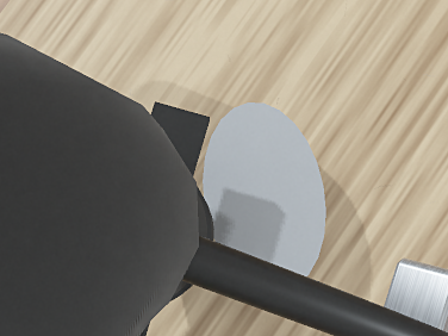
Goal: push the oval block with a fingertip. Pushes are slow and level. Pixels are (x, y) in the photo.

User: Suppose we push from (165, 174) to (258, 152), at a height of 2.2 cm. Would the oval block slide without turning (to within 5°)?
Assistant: No
